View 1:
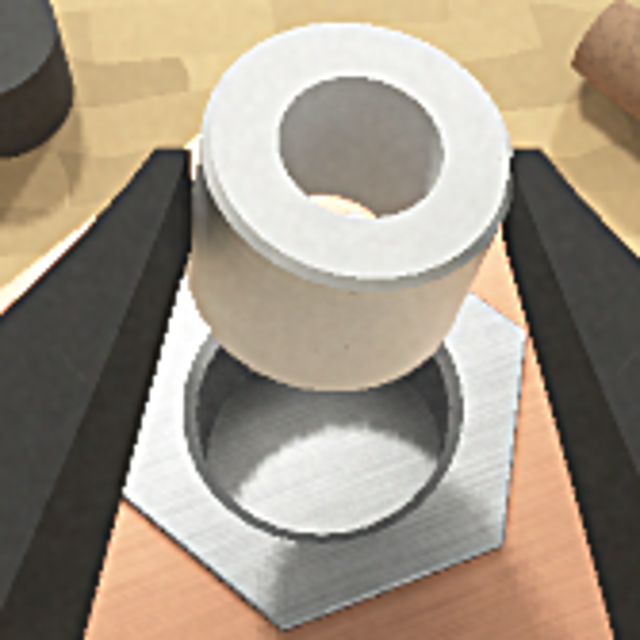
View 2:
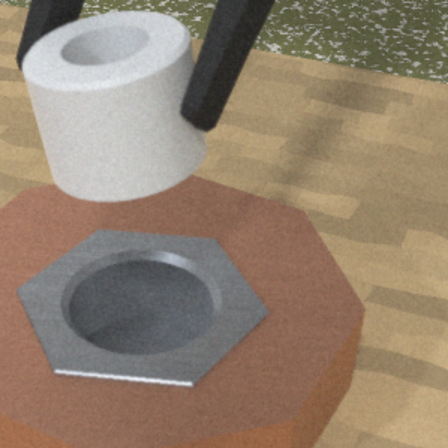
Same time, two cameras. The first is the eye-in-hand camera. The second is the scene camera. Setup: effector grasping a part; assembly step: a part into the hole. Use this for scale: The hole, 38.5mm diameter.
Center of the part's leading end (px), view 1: [325, 260]
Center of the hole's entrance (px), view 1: [322, 404]
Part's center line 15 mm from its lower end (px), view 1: [344, 200]
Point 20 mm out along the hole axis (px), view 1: [320, 351]
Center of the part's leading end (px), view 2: [129, 157]
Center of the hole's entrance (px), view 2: [141, 299]
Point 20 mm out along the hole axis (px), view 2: [139, 238]
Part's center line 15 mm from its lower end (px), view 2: [116, 97]
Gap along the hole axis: 44 mm
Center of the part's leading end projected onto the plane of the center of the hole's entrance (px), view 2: [133, 302]
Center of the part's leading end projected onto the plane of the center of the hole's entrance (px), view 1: [329, 391]
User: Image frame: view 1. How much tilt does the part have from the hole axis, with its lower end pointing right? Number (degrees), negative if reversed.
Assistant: -9.4
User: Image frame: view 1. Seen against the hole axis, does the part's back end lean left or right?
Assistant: Right
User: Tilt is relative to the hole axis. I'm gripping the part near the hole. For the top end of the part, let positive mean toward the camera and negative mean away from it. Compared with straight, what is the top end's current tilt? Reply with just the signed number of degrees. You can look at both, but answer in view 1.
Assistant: -2.1
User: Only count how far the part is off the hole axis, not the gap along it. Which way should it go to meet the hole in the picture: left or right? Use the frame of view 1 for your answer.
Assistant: Left
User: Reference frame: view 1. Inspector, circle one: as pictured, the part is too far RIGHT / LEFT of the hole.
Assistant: Right
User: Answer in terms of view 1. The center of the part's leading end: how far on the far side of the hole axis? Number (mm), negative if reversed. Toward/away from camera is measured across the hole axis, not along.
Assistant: 2
